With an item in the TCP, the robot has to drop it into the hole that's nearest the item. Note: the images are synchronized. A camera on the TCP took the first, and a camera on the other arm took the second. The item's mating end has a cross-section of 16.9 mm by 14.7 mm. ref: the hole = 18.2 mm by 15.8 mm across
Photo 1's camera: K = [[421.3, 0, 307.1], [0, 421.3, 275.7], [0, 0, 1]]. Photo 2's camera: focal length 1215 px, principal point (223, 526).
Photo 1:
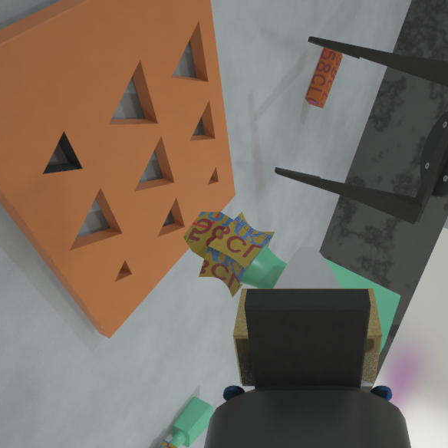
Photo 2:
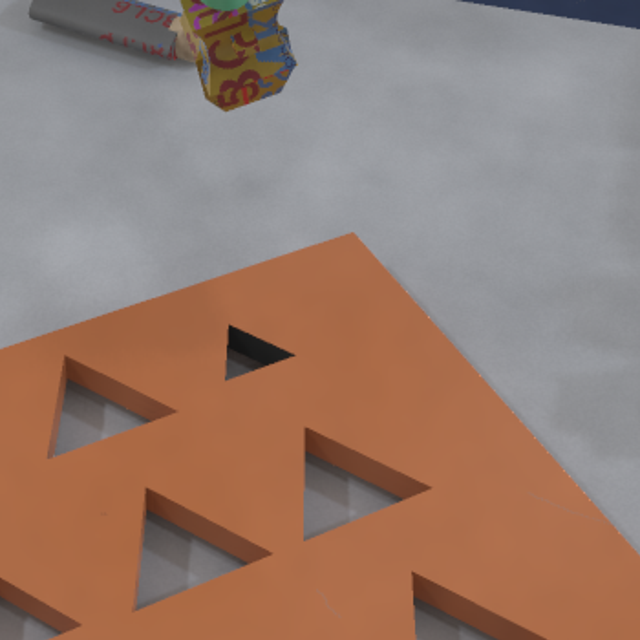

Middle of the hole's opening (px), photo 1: (63, 158)
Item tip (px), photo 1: (193, 227)
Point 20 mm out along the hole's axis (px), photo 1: (104, 175)
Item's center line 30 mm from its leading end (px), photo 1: (266, 271)
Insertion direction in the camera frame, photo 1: [-0.89, -0.39, 0.23]
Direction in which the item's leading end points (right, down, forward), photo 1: [-0.85, -0.52, 0.00]
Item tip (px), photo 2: (248, 91)
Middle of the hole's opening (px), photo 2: (249, 353)
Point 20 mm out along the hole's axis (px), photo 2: (253, 285)
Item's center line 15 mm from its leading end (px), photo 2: (233, 24)
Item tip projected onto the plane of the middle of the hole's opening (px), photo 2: (237, 340)
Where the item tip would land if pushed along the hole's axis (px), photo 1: (55, 166)
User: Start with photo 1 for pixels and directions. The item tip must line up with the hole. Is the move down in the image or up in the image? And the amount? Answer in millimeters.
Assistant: Up, 4 mm
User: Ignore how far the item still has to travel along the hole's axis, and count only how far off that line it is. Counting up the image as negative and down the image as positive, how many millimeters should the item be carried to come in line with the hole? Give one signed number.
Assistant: -4 mm
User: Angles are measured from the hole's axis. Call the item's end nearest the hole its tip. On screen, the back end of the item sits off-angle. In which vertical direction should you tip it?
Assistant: Up
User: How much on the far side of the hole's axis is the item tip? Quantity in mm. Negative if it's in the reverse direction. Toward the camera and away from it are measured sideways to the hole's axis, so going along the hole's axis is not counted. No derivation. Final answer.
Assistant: -2
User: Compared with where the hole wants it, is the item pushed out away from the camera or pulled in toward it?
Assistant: Pulled in
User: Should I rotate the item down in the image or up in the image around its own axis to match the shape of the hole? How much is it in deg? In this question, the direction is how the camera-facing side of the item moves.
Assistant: Down, 13°
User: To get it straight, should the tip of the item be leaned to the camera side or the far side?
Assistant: Lean it 13° to the far side.
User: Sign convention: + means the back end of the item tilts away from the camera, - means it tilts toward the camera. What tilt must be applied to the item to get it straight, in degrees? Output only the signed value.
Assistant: -13
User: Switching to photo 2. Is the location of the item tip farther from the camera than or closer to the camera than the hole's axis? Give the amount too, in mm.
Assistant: Farther, 4 mm
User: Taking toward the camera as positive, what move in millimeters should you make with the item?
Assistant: 4 mm
